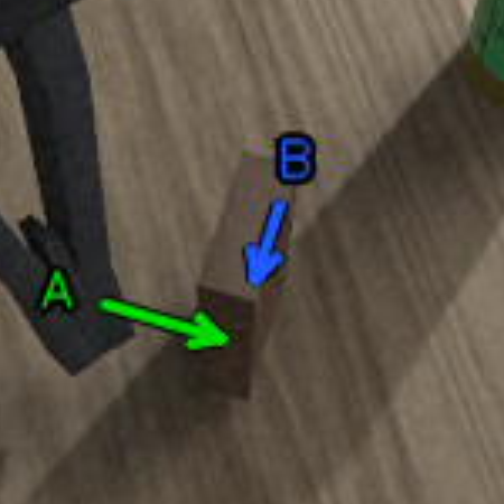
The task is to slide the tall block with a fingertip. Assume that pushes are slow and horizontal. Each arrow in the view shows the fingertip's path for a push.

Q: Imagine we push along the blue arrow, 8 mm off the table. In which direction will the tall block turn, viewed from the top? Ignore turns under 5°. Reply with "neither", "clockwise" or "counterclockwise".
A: neither
